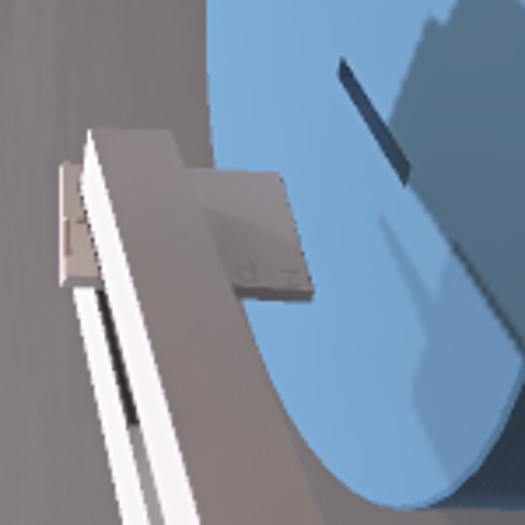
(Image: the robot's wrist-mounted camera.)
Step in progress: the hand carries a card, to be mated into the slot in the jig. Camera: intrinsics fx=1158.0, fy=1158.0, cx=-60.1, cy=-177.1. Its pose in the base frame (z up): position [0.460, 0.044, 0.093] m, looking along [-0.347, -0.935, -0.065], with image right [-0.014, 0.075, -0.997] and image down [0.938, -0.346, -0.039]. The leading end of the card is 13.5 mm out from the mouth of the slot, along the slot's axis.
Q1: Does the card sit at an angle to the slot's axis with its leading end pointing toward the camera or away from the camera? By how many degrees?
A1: Toward, 9°

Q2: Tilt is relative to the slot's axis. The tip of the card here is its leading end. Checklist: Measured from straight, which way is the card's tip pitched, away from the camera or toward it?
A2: The tip is pitched 9° toward the camera.

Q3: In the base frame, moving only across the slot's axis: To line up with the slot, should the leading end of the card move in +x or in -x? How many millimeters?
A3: -x, 16.1 mm

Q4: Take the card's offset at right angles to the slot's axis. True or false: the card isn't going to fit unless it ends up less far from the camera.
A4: False

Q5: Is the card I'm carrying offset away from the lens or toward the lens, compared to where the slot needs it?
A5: It's offset toward the lens.

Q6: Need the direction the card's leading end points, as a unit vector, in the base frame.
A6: [0.04, 0.15, -0.99]

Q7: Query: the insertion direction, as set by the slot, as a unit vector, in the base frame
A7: [0.00, 0.00, -1.00]

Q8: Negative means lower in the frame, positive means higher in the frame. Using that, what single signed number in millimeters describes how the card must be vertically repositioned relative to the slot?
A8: +15.9 mm

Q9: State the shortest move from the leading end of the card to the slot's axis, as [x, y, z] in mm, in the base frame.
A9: [-16.1, -2.4, 0.0]

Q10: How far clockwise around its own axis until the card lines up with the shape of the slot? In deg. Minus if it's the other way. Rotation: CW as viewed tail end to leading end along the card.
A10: 3

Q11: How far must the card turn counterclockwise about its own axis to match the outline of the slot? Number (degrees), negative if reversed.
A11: -3

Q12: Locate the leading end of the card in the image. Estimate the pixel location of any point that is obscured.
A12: (296, 233)

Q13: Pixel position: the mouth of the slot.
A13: (371, 117)

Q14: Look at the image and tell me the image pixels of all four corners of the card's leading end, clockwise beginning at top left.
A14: (281, 172), (315, 290), (313, 303), (280, 184)

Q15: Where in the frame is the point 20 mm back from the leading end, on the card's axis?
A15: (148, 224)

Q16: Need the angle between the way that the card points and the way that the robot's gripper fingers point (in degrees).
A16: 98°

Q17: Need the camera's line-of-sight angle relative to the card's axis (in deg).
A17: 78°

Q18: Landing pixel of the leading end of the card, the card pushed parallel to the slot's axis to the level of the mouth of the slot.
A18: (392, 235)

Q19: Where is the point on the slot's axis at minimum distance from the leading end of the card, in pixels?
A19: (280, 115)
